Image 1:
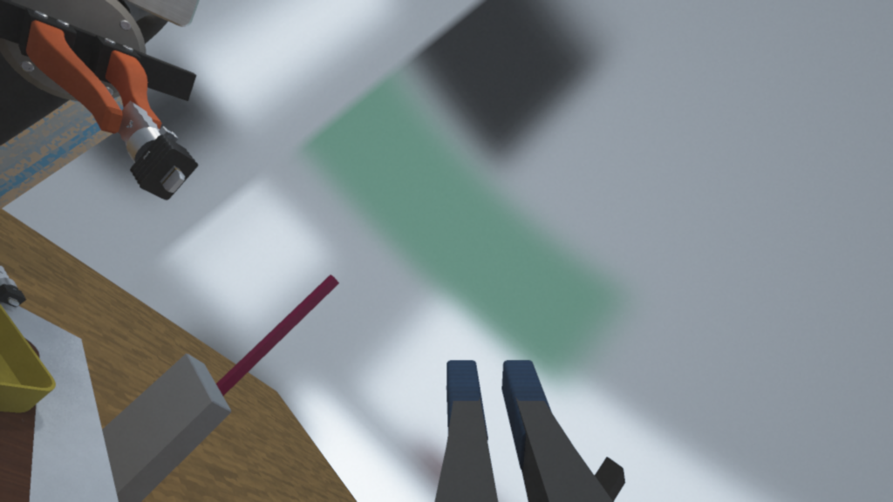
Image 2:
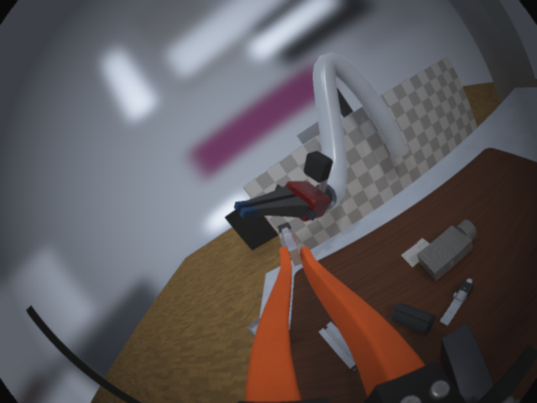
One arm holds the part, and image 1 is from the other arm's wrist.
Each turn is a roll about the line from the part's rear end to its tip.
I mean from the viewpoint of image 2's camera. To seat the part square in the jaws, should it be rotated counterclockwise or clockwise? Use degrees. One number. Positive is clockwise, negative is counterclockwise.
20.3
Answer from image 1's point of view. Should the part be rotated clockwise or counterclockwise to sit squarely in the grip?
counterclockwise
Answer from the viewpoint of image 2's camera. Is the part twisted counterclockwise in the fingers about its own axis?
yes
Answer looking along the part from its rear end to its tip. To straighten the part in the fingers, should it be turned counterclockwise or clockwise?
clockwise
